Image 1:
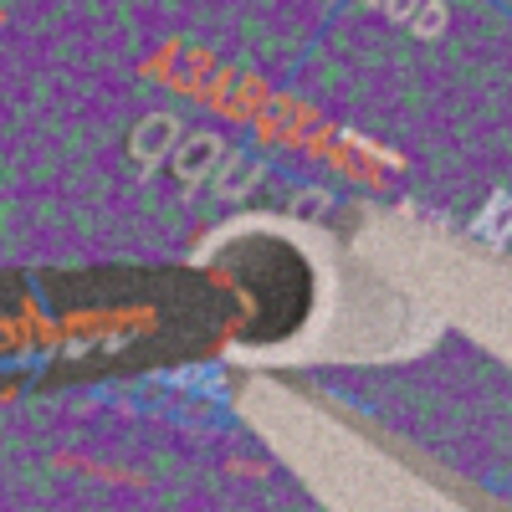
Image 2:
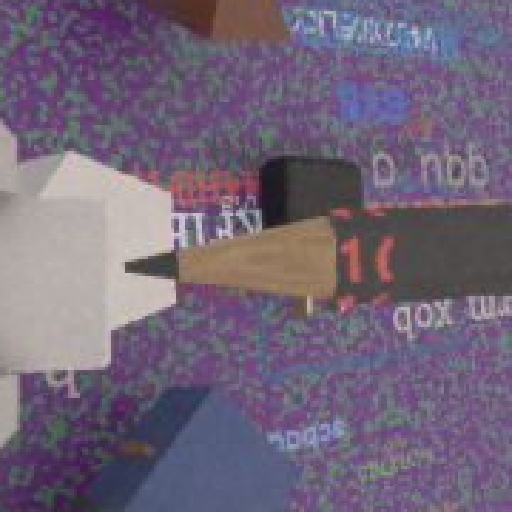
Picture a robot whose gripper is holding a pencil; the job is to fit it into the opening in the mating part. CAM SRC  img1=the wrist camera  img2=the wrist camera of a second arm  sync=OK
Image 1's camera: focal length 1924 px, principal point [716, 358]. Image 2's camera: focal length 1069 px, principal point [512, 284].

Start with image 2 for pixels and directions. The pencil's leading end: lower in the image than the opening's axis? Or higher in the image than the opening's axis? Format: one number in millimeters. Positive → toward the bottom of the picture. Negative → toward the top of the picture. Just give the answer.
-1

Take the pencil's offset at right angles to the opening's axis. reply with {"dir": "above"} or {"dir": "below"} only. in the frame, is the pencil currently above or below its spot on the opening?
{"dir": "above"}
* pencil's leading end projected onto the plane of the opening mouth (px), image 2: [109, 267]

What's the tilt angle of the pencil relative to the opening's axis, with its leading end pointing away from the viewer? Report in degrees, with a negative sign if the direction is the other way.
1

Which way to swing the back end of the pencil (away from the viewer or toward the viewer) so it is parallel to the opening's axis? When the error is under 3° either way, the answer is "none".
none
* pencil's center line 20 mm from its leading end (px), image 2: [354, 256]
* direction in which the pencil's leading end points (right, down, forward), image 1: [0.03, -0.06, 1.00]
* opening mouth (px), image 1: [258, 289]
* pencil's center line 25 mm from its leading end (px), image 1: [167, 314]
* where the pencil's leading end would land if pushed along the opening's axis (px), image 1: [255, 306]
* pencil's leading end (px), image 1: [252, 305]
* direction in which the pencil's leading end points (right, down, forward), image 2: [-0.93, 0.06, -0.36]
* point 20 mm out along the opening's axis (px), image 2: [338, 283]

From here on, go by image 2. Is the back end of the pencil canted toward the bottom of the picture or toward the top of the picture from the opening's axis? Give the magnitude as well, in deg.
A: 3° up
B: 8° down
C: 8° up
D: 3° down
A

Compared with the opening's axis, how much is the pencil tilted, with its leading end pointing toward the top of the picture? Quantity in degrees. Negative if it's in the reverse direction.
-3
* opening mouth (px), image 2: [109, 283]
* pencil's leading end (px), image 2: [124, 267]
